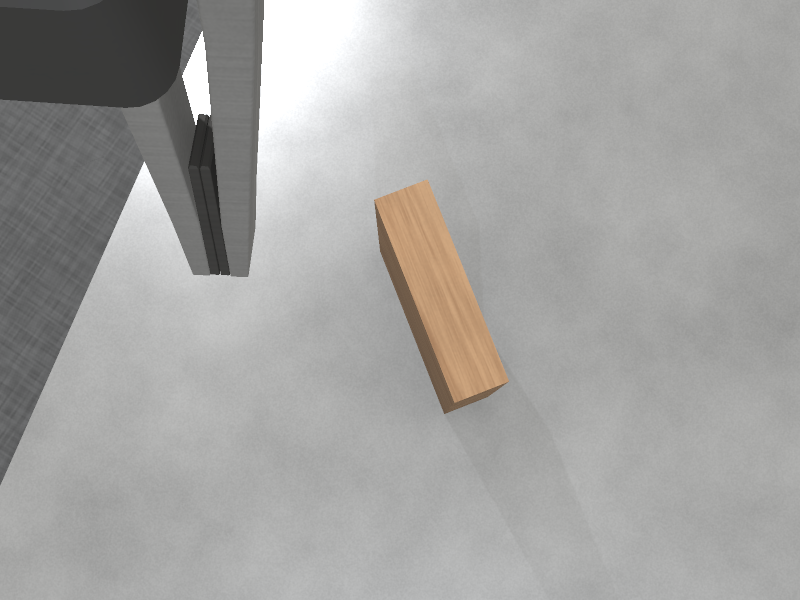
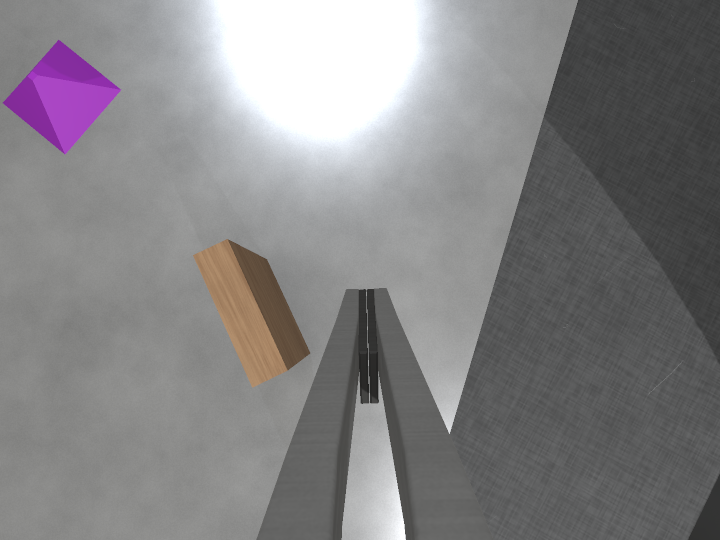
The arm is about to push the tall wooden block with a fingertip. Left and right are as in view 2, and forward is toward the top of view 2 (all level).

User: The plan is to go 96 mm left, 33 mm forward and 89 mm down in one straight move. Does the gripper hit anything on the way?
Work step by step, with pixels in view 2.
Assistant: Path of the gripper's tip: (366, 310) to (183, 247)
Height above the table: 127 mm to 38 mm
After 64 mm, a finger hits the tall wooden block at (251, 290).
Answer: Yes.
